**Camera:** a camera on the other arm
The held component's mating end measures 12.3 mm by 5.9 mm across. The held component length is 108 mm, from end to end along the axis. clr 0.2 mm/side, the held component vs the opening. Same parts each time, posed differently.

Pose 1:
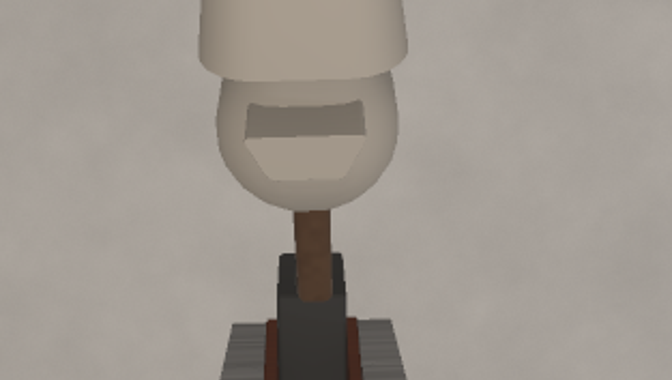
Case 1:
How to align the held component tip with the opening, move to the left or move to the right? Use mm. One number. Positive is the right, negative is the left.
-0.7

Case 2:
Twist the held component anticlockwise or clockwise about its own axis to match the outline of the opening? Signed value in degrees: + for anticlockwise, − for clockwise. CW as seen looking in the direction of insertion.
1
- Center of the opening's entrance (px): (311, 272)
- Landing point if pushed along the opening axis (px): (315, 299)
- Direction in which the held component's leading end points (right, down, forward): [0.01, 0.84, 0.54]
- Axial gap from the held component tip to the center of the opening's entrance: 4.1 mm

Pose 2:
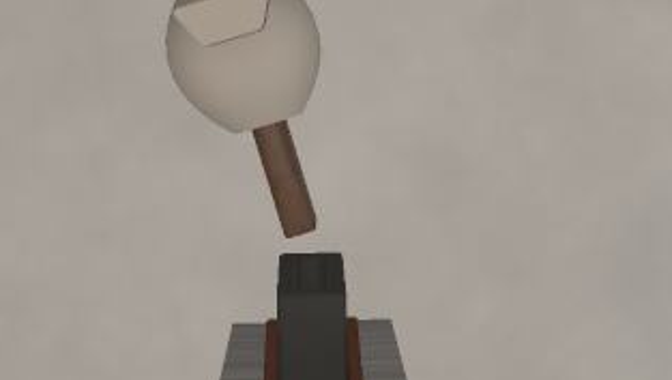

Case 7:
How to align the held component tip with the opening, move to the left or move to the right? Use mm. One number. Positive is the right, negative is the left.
1.6

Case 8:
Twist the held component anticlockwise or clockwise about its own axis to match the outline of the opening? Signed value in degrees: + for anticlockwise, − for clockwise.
0
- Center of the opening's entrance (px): (311, 272)
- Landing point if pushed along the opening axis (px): (302, 273)
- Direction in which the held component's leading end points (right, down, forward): [0.29, 0.96, 0.05]
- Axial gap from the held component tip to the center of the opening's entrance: 8.8 mm

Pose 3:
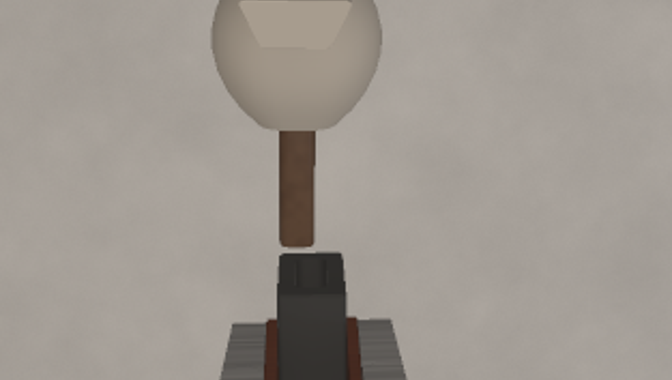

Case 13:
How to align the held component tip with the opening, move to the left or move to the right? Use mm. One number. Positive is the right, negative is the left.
2.3

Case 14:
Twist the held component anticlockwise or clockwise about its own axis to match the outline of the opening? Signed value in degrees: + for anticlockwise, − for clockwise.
0
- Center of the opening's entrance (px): (311, 272)
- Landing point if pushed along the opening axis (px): (298, 295)
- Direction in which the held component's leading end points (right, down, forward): [-0.02, 0.97, 0.24]
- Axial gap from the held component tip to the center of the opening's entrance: 11.6 mm

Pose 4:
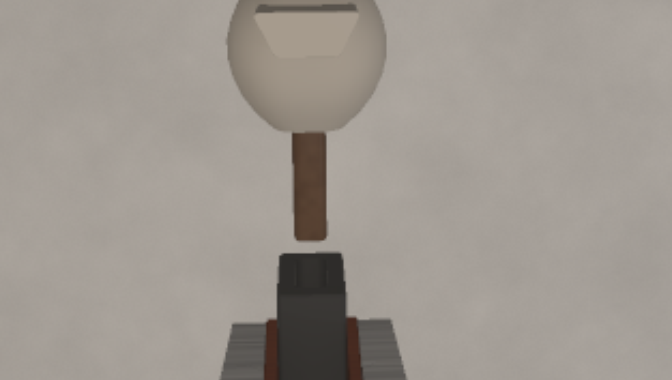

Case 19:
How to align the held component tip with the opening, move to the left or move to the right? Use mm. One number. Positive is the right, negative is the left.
0.0

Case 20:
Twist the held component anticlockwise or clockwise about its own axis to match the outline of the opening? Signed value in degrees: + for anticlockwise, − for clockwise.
0
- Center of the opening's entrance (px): (311, 272)
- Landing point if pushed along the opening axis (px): (311, 272)
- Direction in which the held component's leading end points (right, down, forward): [0.00, 0.97, 0.25]
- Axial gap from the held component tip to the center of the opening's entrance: 8.7 mm

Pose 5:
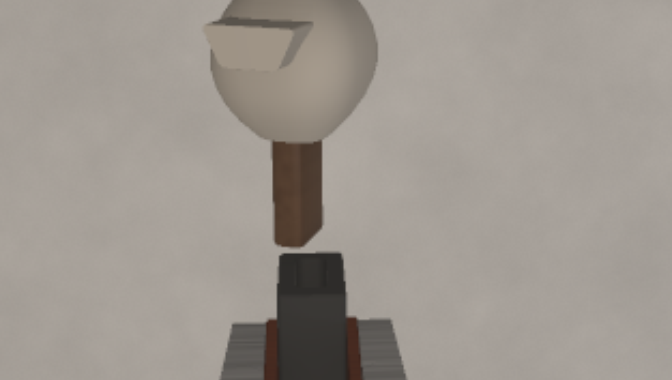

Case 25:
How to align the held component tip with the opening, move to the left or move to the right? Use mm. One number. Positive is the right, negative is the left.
2.2

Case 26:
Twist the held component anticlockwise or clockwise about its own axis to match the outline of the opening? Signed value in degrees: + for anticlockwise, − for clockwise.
23
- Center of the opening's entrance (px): (311, 272)
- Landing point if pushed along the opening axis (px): (299, 261)
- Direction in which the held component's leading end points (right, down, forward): [0.00, 0.97, 0.24]
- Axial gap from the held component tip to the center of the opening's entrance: 5.4 mm

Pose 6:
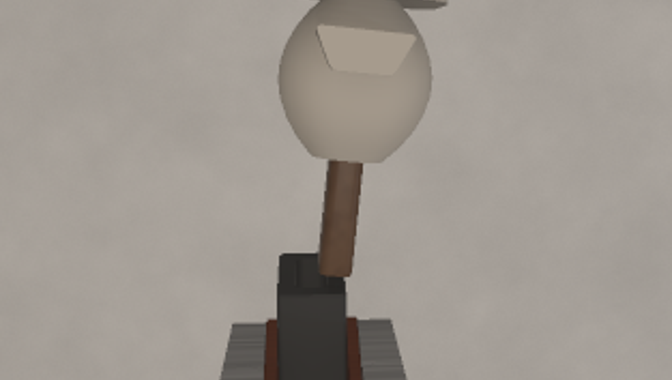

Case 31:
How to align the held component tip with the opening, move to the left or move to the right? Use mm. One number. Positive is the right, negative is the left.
-4.2

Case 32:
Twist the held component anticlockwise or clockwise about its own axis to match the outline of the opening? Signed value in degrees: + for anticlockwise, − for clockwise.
0
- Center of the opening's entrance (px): (311, 272)
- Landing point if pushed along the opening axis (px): (334, 280)
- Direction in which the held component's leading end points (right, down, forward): [-0.10, 0.99, 0.04]
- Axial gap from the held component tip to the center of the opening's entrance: 2.3 mm

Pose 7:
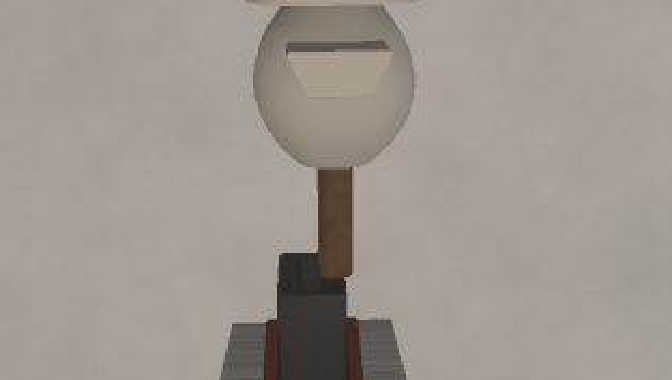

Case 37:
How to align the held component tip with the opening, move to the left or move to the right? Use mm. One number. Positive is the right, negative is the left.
-4.4

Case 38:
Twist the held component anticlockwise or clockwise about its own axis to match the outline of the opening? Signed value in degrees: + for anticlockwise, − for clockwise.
-1
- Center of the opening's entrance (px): (311, 272)
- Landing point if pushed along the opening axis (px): (335, 280)
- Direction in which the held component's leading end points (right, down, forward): [0.00, 0.97, 0.25]
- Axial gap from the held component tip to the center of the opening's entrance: 3.4 mm

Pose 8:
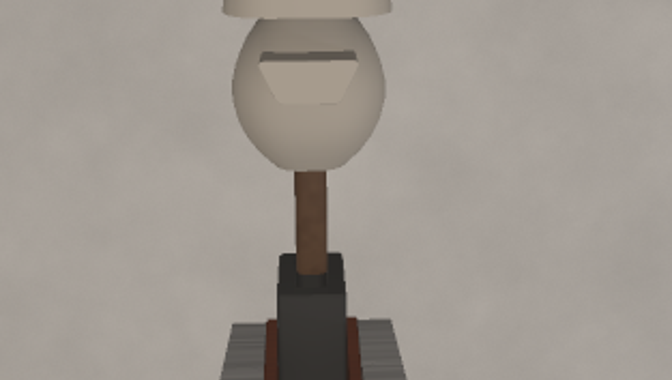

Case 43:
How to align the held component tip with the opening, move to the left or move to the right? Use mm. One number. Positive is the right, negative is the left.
-0.2

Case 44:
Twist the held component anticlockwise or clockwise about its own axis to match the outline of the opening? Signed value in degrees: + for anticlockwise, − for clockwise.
0
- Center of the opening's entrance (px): (311, 272)
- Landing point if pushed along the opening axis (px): (311, 261)
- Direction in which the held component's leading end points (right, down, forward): [0.00, 0.97, 0.25]
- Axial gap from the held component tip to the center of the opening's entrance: 0.1 mm
